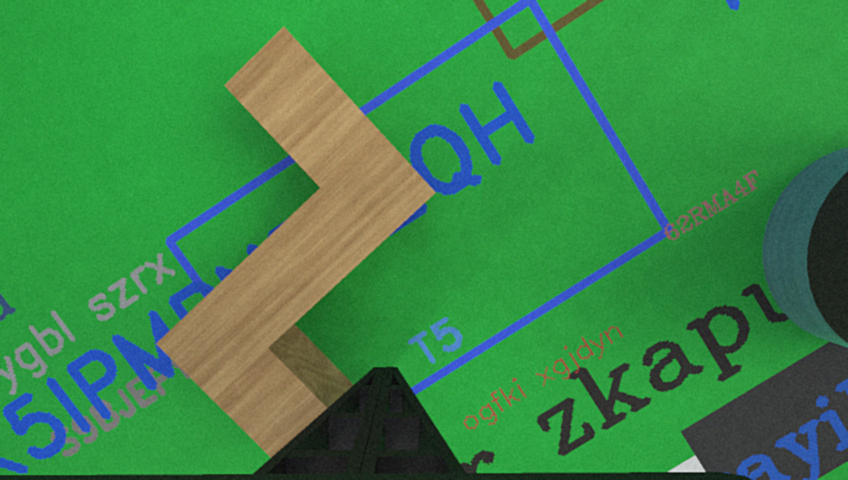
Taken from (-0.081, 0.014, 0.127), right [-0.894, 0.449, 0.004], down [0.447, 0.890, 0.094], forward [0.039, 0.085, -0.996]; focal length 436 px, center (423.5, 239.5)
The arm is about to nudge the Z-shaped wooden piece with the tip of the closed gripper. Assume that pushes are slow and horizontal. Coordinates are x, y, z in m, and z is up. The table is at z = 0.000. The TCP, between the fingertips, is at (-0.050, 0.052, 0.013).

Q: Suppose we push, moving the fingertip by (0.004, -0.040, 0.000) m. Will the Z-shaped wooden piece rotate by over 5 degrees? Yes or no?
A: No
